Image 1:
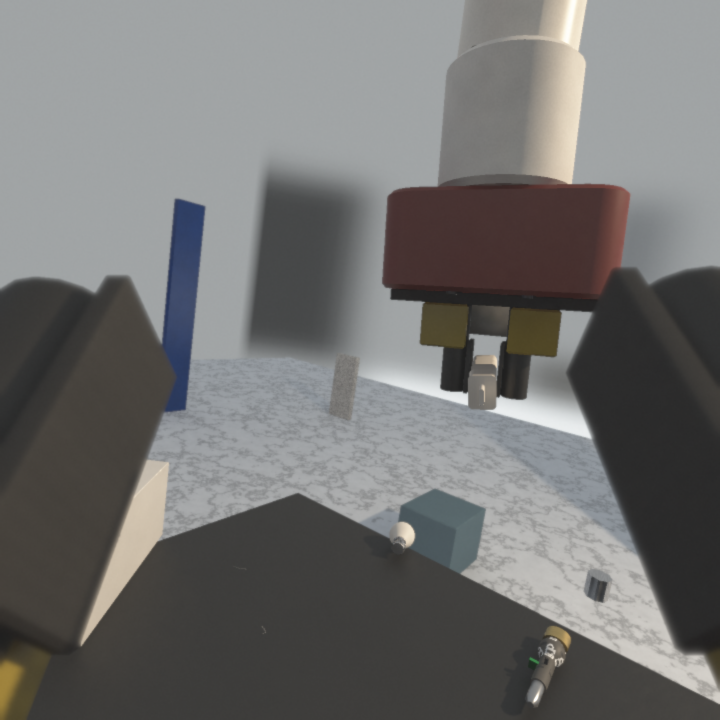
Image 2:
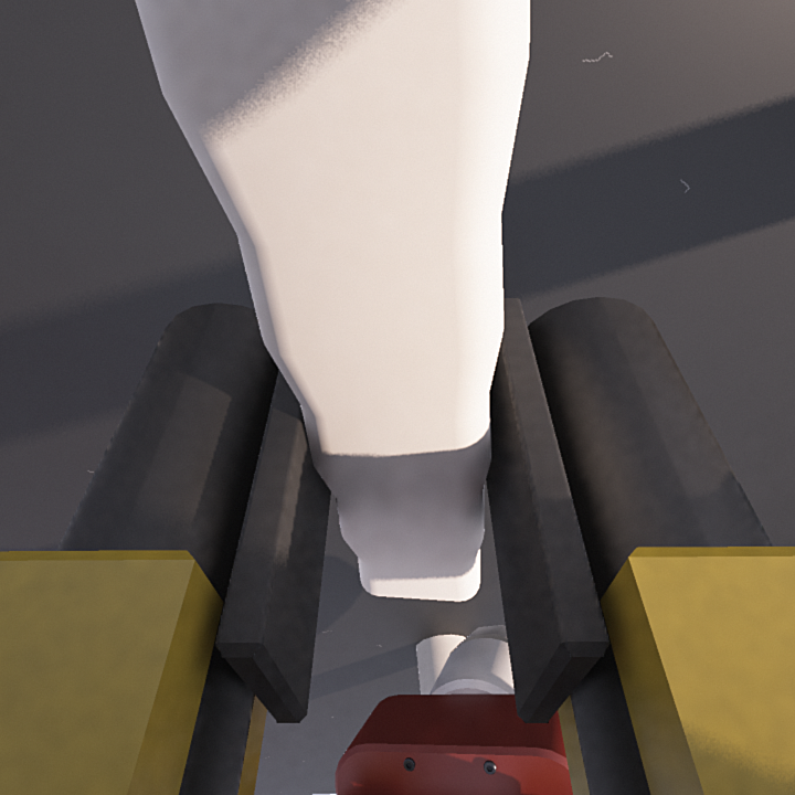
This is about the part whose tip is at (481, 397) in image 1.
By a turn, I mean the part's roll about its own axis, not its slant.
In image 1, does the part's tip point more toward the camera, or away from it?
Toward
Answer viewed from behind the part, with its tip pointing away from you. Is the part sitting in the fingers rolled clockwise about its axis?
Yes
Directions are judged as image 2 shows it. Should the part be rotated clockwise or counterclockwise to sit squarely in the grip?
Counterclockwise
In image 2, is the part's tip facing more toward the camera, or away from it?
Away
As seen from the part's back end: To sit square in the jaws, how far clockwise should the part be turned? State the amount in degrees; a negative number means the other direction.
-5.1
